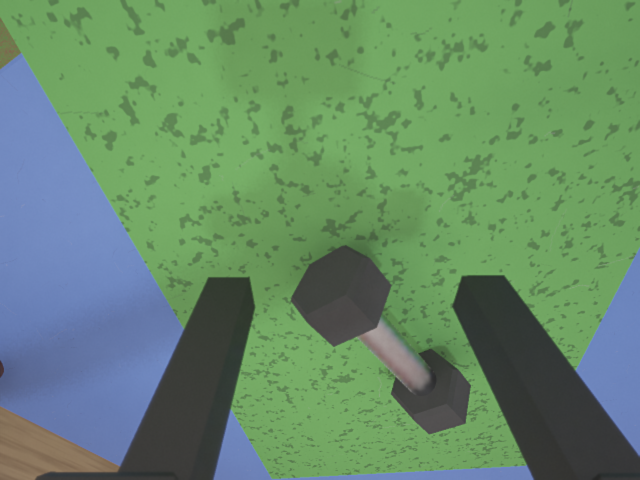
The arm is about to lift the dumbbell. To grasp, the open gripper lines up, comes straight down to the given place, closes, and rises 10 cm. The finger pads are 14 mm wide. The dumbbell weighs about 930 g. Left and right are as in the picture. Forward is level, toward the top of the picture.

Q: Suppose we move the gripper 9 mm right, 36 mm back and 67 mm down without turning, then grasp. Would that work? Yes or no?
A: No

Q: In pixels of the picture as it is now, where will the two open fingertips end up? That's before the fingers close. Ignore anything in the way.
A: (297, 257) and (415, 256)
